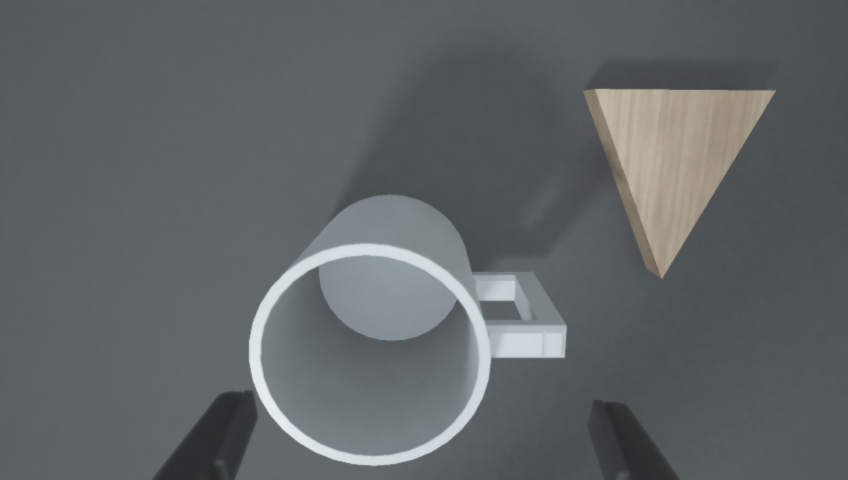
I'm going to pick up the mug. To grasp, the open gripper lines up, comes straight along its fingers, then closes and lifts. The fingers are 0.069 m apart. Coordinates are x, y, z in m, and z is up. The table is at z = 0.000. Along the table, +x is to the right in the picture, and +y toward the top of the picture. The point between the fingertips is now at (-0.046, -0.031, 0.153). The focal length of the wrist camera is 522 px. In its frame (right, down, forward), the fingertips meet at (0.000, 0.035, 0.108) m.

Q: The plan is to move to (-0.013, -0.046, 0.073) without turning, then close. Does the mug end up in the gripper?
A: Yes

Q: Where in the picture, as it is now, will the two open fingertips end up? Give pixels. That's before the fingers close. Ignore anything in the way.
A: (421, 321) and (612, 326)

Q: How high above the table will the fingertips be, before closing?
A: 0.073 m

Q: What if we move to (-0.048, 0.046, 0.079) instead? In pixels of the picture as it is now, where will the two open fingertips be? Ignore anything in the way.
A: (308, 51) and (533, 56)

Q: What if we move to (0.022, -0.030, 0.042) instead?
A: (508, 256) and (676, 261)

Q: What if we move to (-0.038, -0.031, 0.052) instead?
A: (358, 264) and (534, 269)

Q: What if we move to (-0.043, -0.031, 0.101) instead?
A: (321, 310) and (548, 316)

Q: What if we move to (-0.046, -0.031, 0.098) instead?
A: (313, 306) and (537, 312)

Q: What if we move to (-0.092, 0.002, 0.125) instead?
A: (98, 222) and (379, 229)

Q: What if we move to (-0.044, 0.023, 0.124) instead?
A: (288, 132) and (581, 139)
